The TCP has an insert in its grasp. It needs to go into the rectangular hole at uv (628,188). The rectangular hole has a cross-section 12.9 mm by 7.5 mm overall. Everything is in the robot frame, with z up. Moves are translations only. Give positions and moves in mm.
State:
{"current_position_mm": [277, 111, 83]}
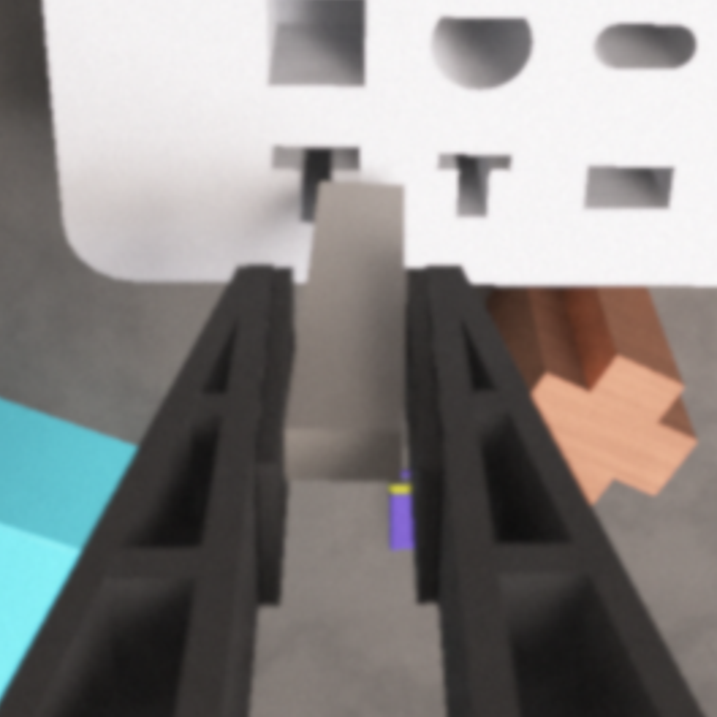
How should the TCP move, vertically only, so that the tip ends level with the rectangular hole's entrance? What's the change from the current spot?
[0, 0, -4]
